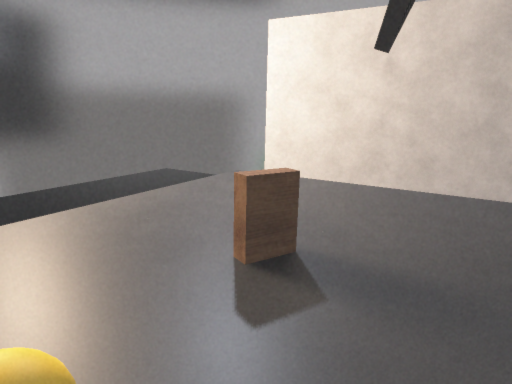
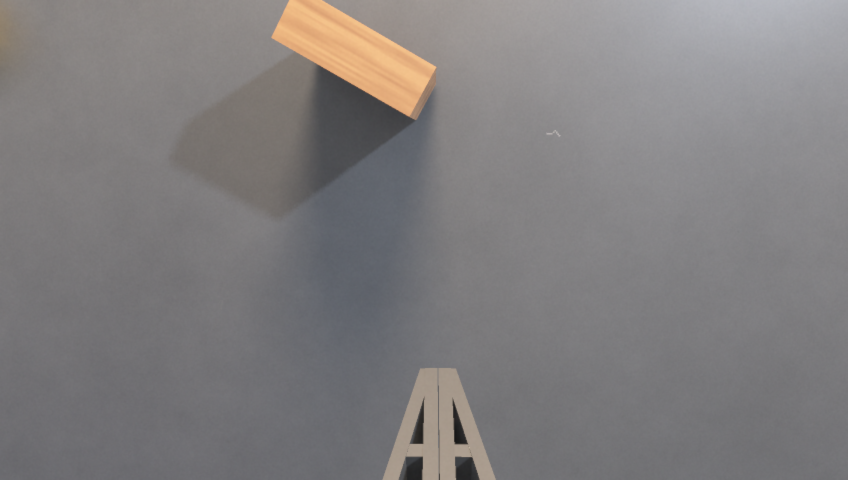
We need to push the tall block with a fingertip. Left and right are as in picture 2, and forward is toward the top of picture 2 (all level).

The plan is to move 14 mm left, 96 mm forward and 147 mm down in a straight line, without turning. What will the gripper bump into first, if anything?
The tall block
